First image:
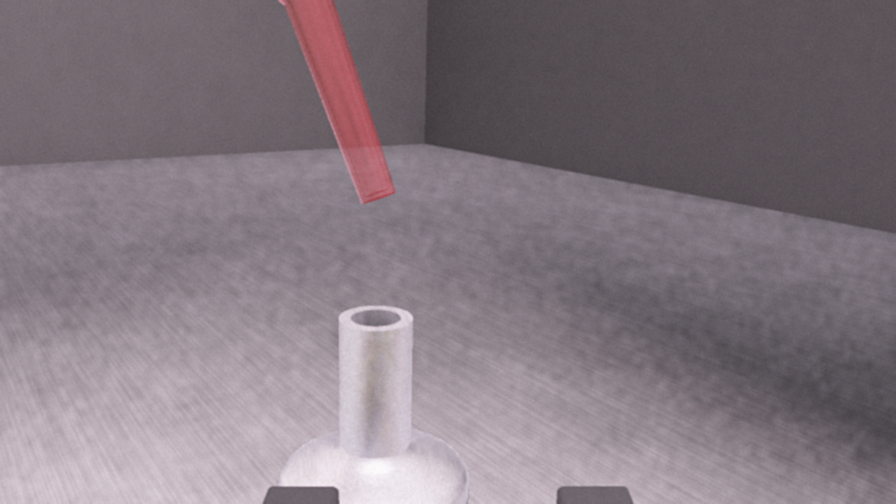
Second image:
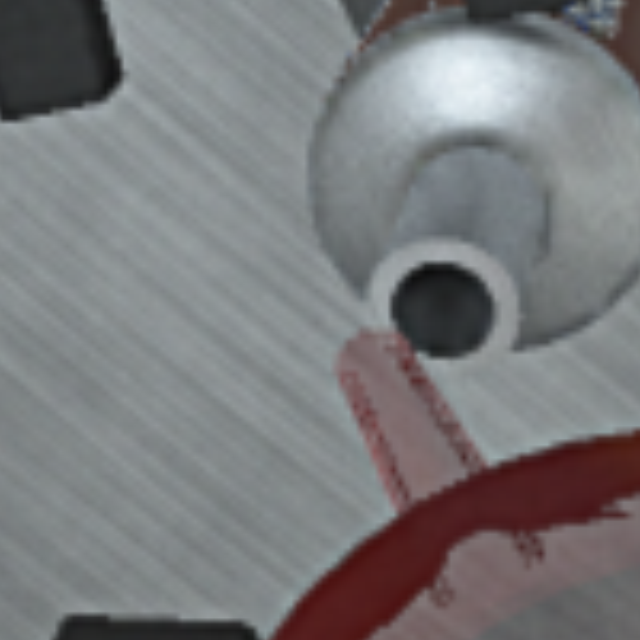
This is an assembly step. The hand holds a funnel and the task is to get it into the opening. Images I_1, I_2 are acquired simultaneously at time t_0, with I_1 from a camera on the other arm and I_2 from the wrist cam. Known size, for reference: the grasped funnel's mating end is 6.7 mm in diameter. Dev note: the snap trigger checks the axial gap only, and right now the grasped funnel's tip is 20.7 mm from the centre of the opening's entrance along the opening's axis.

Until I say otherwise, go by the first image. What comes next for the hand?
Swing the funnel's rear end 20° to the right and 7° toward the viewer, pivoting on its tip. Move the funnel 5.0 mm away from the viewer. Then slide it straight in.
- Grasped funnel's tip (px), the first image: (378, 197)
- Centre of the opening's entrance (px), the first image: (375, 317)
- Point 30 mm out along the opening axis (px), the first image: (376, 131)
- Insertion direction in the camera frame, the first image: [-0.03, 0.97, 0.25]
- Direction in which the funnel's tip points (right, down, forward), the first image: [0.32, 0.93, 0.17]
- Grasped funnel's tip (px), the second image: (374, 364)
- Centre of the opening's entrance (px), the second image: (442, 311)
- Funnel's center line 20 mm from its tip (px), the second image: (444, 494)
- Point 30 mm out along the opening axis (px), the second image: (384, 488)
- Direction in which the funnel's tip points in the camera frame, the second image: [-0.32, -0.22, 0.92]
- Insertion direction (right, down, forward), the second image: [0.04, -0.23, 0.97]
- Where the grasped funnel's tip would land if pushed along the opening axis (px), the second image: (416, 254)
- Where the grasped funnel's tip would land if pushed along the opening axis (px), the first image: (378, 328)
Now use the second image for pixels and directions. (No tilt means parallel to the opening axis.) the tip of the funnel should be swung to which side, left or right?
right
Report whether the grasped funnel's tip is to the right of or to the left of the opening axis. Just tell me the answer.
Left
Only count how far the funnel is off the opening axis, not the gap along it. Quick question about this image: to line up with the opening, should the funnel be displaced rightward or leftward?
It should be displaced rightward.
